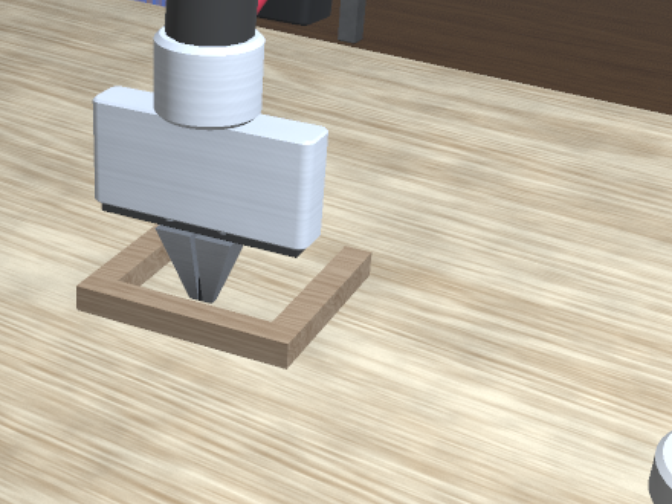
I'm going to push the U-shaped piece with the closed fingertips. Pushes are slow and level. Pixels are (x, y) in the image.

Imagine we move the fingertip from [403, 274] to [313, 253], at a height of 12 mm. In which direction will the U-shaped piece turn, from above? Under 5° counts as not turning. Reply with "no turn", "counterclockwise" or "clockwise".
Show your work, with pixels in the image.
In the image, it goes mostly left.
The center of mass is at [216, 291]. Projected to the push's height, it's at [216, 285].
The push's line passes above the center of mass.
Pushing left, above the center of mass, turns it counterclockwise.
Answer: counterclockwise
